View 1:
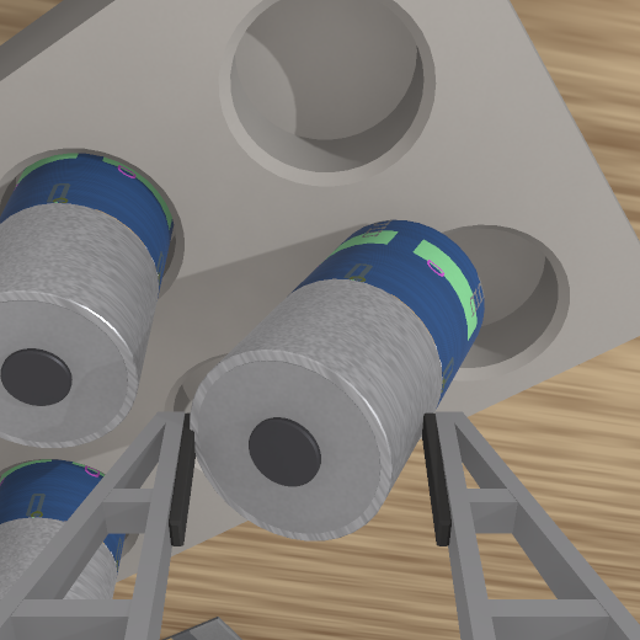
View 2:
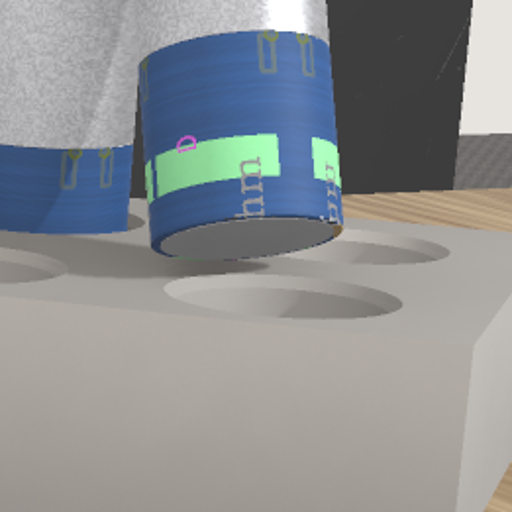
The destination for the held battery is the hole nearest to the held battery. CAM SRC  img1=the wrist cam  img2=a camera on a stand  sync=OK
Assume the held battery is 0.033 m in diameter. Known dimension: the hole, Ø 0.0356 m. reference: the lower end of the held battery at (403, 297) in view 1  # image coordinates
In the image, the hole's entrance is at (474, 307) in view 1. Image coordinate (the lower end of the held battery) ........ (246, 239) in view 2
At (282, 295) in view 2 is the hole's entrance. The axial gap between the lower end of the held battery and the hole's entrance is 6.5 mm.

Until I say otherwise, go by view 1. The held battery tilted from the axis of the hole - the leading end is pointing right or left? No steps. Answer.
Right
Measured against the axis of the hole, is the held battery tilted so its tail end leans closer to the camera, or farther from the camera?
Closer
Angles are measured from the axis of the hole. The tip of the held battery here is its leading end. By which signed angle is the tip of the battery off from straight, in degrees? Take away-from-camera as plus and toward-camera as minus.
+14.6°
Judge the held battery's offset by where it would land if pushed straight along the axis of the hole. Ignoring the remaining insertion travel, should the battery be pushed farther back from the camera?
Yes.
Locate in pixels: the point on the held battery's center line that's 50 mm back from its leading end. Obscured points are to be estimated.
(312, 415)
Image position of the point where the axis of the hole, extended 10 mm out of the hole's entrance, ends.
(481, 335)
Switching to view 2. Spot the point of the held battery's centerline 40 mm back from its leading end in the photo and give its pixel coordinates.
(230, 16)
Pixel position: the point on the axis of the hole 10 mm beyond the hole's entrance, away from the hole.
(287, 236)
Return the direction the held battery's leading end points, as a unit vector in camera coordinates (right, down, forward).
[0.05, 0.99, -0.12]
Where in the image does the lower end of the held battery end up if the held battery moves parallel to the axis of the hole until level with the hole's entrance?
(243, 276)
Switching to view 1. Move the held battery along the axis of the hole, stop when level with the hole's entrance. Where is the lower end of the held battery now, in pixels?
(401, 280)
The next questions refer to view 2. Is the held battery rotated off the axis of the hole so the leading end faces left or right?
Right
